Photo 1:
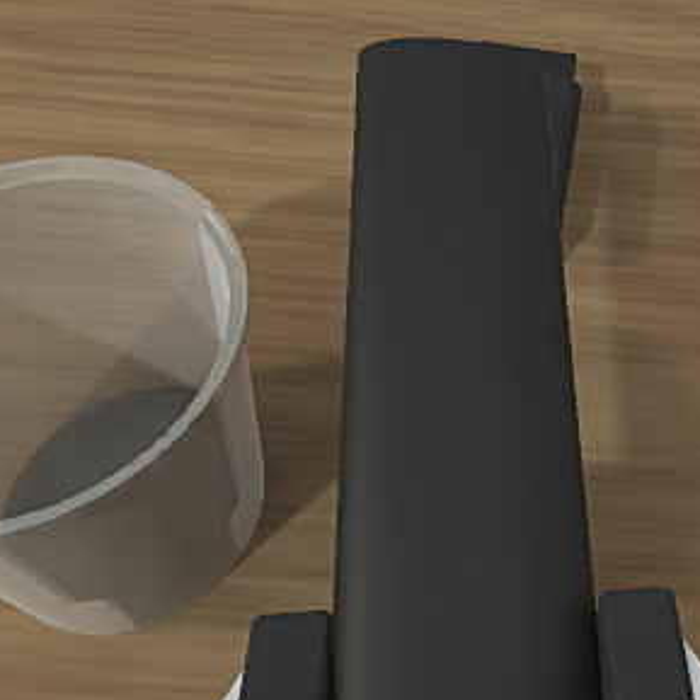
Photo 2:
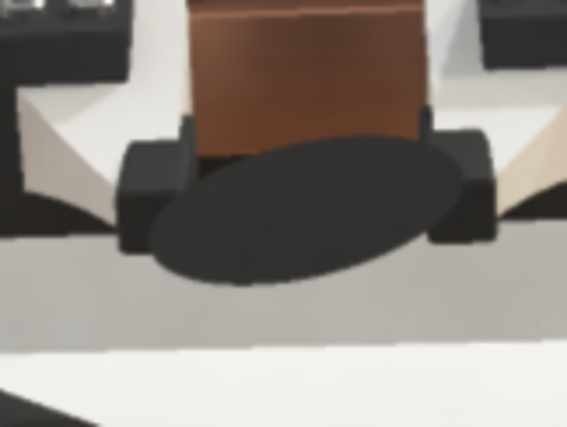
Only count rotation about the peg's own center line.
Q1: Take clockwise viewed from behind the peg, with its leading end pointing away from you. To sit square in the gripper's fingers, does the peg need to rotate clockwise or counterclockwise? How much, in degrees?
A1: 11 deg counterclockwise
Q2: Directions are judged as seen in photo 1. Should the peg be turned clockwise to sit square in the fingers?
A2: No
